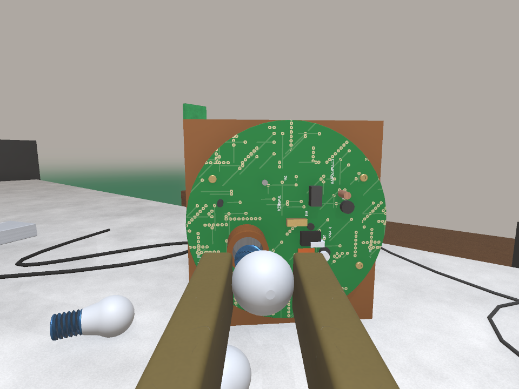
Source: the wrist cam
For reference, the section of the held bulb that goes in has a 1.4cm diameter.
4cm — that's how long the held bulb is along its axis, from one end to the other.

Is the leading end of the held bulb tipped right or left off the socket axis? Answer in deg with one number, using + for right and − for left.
-7
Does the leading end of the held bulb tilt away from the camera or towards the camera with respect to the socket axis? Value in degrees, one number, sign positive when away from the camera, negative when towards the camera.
2
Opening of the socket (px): (247, 251)
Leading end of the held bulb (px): (248, 258)
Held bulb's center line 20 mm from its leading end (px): (257, 273)
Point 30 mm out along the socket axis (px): (251, 277)
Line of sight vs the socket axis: 19°
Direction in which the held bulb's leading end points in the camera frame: [-0.21, -0.08, 0.97]
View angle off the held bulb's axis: 20°
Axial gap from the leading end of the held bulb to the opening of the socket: 9.7 mm
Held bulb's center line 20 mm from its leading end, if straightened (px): (251, 277)
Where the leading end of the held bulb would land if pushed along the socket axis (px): (247, 251)
